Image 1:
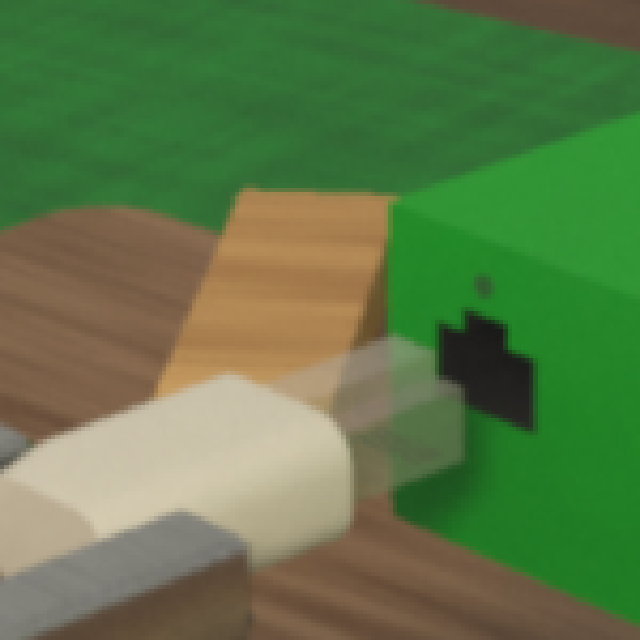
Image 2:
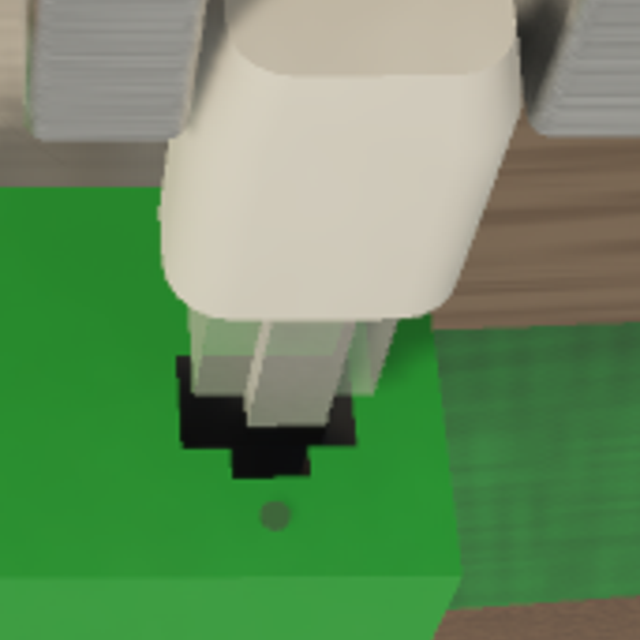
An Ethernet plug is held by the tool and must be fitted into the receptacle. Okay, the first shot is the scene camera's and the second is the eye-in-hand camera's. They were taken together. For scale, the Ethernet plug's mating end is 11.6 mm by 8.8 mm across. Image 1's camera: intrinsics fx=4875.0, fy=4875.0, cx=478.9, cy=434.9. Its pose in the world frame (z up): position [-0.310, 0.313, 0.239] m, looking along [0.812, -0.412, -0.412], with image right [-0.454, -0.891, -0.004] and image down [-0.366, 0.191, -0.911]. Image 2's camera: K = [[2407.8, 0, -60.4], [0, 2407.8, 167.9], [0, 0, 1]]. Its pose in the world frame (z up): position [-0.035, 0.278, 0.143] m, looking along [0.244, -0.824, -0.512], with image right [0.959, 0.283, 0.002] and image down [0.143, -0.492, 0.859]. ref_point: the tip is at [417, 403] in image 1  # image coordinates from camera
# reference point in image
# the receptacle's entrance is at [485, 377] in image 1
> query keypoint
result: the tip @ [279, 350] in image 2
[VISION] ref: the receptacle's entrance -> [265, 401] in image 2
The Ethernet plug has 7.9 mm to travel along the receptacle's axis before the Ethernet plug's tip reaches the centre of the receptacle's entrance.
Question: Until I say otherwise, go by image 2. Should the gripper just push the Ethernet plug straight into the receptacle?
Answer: Yes. It's lined up and straight, so slide it straight in.
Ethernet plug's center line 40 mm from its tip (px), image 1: [48, 546]
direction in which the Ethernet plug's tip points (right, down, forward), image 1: [0.72, -0.29, 0.63]
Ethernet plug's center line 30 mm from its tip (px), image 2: [340, 106]
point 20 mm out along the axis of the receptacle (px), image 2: [300, 261]
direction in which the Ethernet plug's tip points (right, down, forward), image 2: [0.01, 0.51, 0.86]
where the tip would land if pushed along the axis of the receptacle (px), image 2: [266, 402]
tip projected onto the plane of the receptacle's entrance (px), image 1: [485, 376]
